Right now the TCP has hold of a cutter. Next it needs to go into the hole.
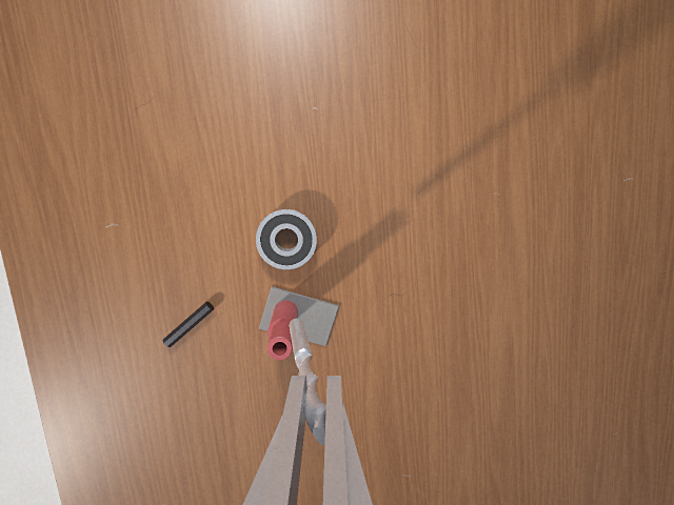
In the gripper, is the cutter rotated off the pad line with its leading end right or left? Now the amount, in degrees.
left, 11°

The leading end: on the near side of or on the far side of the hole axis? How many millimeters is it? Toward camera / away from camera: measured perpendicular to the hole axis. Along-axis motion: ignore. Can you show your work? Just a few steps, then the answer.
Leading end at (296, 324), hole at (279, 348)
Gap along the axis ≈ 2.8 mm
Pushed straight in, it lands at (296, 322)
Its miss has a component of 27.3 px to the near side
Scale that way ≈ 1.84 px/mm
Offset = 27.3 / 1.84 = 14.8 mm
=> near side, 14.8 mm

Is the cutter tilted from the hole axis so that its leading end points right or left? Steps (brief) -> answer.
Leading end at (296, 324)
50 mm back along its center line: (306, 372)
If it were straight, that would be at (292, 373)
The difference has a component of 13.8 px right
At about 2.74 px/mm, that's 13.8 / 2.74 = 5.0 mm
Its tail end leans asin(5.0 / 50) = 6° that way, so its leading end points left
=> left

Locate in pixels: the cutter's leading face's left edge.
(290, 324)

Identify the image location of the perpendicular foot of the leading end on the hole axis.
(279, 350)
